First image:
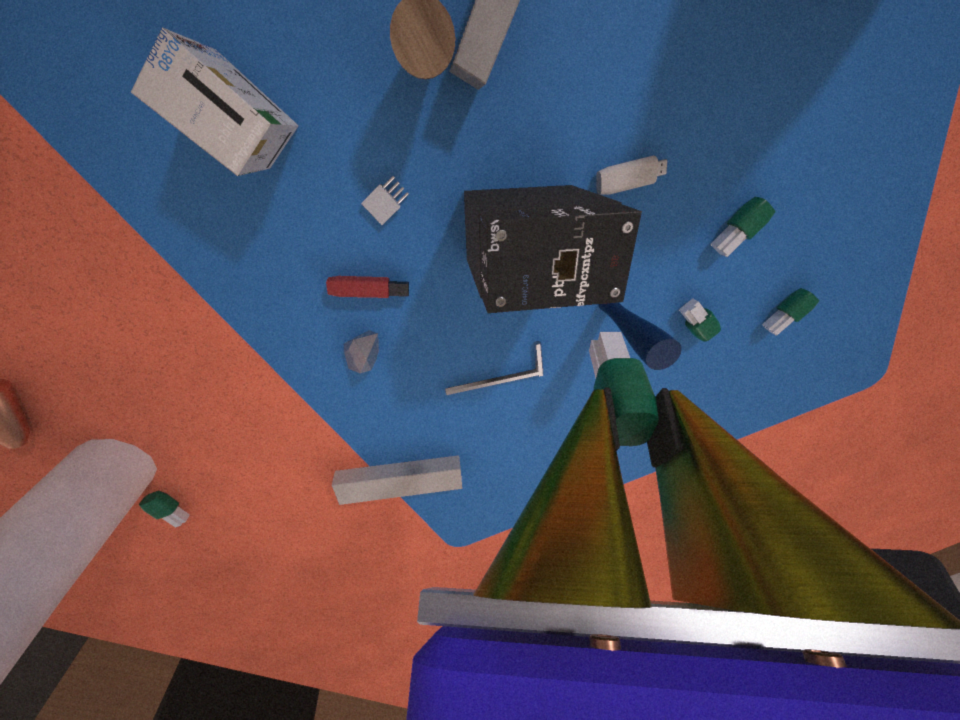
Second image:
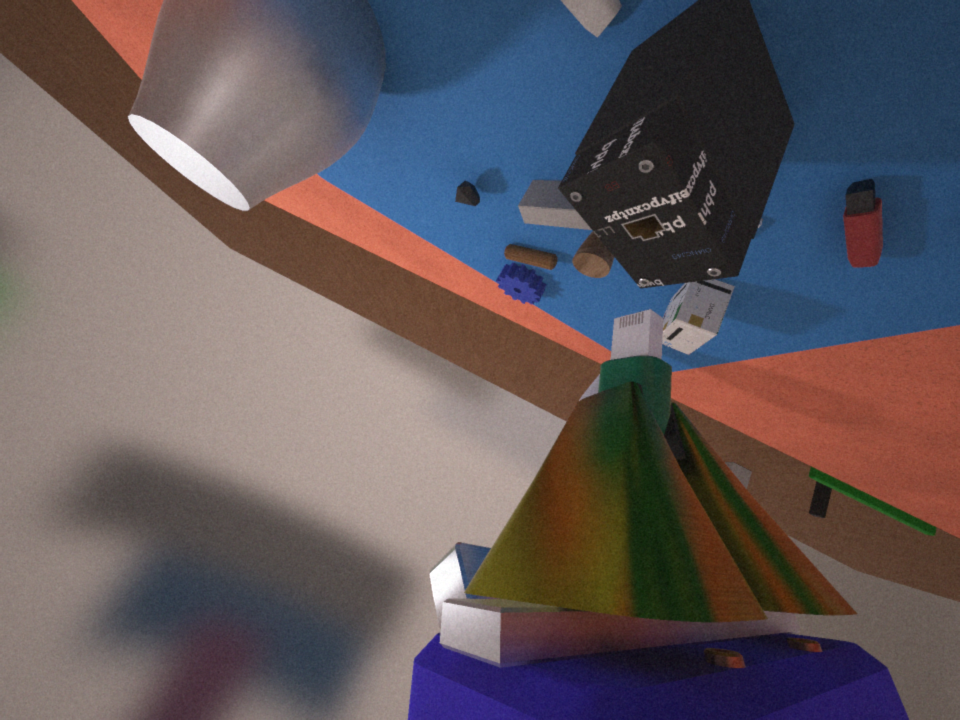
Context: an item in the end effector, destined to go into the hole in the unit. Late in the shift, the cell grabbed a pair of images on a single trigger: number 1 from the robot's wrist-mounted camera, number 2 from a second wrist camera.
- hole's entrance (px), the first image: (567, 265)
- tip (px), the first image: (606, 344)
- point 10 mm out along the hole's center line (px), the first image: (576, 273)
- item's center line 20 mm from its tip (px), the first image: (620, 390)
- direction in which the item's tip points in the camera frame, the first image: [0.07, -0.69, 0.72]
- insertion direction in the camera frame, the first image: [-0.12, -0.52, 0.84]
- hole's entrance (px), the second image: (643, 227)
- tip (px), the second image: (638, 317)
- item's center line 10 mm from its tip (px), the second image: (636, 348)
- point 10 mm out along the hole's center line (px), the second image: (633, 248)
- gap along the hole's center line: 40.8 mm
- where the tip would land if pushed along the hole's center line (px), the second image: (682, 214)
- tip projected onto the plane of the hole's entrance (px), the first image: (565, 297)

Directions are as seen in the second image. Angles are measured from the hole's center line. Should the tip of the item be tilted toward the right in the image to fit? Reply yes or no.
yes

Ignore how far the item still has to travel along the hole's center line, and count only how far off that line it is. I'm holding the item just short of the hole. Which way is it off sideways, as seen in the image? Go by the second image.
Right.

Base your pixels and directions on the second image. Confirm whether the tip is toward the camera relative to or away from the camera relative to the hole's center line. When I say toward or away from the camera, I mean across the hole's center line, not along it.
toward

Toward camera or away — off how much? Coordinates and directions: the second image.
10.0 mm toward the camera.
